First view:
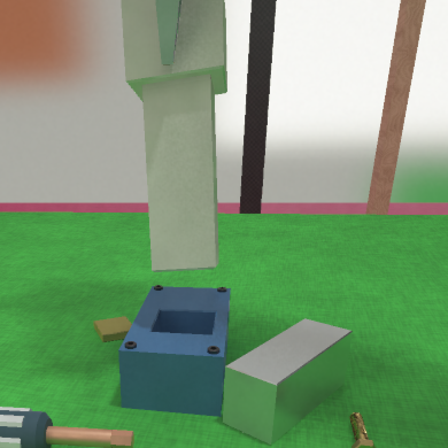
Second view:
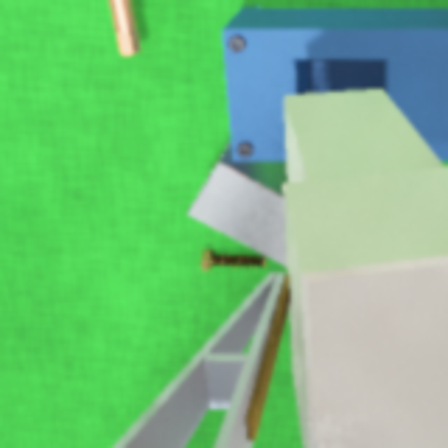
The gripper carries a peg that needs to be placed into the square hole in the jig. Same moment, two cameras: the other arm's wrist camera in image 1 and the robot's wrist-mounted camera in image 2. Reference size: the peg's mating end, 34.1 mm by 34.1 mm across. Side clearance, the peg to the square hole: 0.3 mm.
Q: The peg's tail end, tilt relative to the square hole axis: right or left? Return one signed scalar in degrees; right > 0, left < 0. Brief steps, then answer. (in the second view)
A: Leading end at [334, 138]
50 mm back along its center line: [359, 192]
If it were straight, that would be at [320, 207]
The difference has a component of 35.2 px right
At about 3.49 px/mm, that's 35.2 / 3.49 = 10.1 mm
Its tail end leans asin(10.1 / 50) = 12° that way, so its leading end points left
=> 12
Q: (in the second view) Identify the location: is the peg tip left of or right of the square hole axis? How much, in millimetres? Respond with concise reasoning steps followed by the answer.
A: Leading end at [334, 138], square hole at [341, 103]
Gap along the axis ≈ 32.3 mm
Pushed straight in, it lands at [341, 105]
Its miss has a component of 0.6 px right
Scale that way ≈ 2.55 px/mm
Offset = 0.6 / 2.55 = 0.2 mm
=> 0.2 mm right
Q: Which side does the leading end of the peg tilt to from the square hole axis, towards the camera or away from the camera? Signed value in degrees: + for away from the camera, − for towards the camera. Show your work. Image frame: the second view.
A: Leading end at [334, 138]
50 mm back along its center line: [359, 192]
If it were straight, that would be at [320, 207]
The difference has a component of 19.2 px towards the camera
At about 3.11 px/mm, that's 19.2 / 3.11 = 6.2 mm
Its tail end leans asin(6.2 / 50) = 7° that way, so its leading end points away from the camera
=> 7
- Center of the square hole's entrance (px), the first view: [184, 320]
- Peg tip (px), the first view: [186, 268]
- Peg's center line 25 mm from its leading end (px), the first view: [185, 223]
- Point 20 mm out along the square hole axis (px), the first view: [184, 289]
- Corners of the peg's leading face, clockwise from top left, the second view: [287, 98], [378, 91], [379, 176], [291, 184]
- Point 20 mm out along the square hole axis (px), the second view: [337, 122]
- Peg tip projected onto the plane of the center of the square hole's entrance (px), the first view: [186, 321]
